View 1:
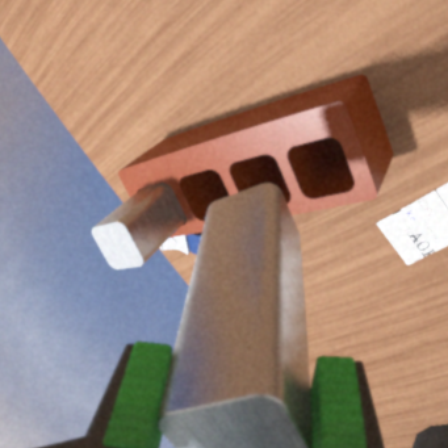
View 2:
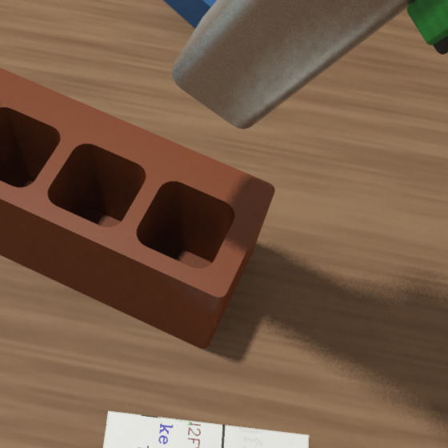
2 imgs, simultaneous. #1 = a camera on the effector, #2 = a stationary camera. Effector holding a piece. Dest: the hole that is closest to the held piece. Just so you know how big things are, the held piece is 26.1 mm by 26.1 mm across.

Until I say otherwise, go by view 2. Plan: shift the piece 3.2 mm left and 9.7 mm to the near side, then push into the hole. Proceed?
No. Swing the piece's tail end 18 deg left and 11 deg to the far side, pivoting on its leading end. Then make that move, and slide it straight in.
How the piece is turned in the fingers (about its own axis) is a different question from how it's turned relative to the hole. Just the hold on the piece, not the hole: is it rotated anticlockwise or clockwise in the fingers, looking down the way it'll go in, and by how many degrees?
Anticlockwise, 26°
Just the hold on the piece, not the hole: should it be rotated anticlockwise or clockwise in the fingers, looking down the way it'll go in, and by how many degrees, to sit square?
Clockwise, 26°
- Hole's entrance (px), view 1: [320, 169]
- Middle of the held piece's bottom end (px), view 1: [254, 224]
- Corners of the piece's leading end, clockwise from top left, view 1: [202, 205], [276, 178], [304, 243], [234, 266]
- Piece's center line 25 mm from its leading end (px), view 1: [251, 267]
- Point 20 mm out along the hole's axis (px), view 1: [306, 189]
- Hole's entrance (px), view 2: [186, 223]
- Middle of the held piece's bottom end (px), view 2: [228, 70]
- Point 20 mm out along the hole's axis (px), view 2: [192, 192]
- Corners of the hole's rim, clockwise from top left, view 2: [166, 176], [240, 208], [207, 274], [130, 239]
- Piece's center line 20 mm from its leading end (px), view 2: [263, 36]
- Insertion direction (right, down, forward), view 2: [-0.06, 0.46, 0.88]
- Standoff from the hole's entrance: 67.0 mm
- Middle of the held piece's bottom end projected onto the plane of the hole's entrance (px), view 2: [200, 200]
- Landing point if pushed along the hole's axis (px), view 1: [314, 148]
